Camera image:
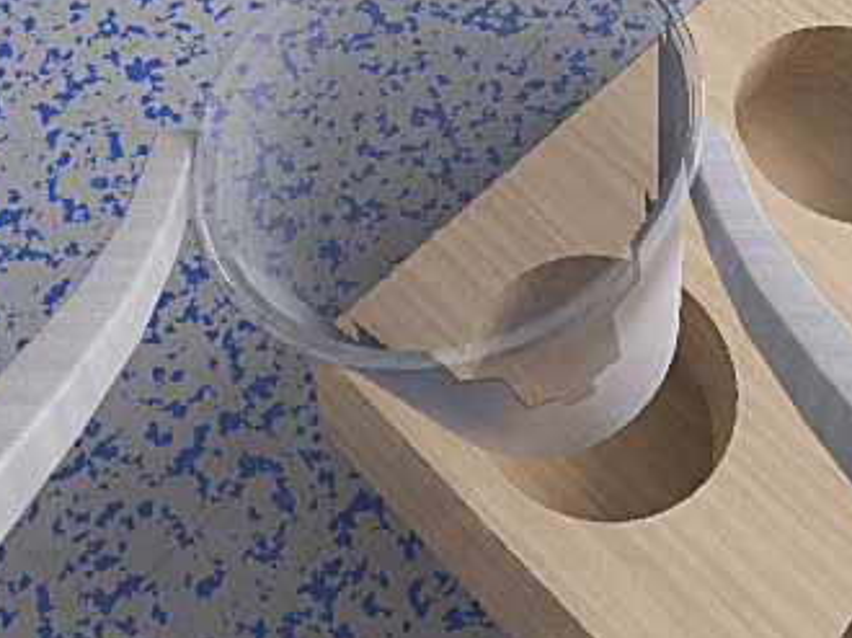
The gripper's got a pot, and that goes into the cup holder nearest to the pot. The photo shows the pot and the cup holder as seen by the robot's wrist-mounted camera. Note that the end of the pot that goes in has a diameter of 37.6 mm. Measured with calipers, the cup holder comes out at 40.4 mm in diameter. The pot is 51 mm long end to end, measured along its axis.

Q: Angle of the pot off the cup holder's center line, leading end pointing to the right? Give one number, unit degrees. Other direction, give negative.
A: 15

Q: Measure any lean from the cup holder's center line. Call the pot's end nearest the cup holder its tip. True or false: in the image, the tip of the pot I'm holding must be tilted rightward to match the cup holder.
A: False

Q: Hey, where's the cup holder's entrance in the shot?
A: (600, 379)

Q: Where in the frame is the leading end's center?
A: (538, 317)

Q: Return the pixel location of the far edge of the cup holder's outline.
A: (622, 258)

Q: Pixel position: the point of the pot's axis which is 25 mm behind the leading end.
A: (494, 231)

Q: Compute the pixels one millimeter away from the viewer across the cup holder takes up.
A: 6.5

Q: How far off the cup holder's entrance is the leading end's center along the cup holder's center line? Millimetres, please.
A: 20.0 mm

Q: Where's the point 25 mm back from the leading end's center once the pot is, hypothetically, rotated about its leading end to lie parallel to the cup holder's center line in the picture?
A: (550, 230)

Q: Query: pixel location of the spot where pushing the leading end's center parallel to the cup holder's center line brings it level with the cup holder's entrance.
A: (530, 373)
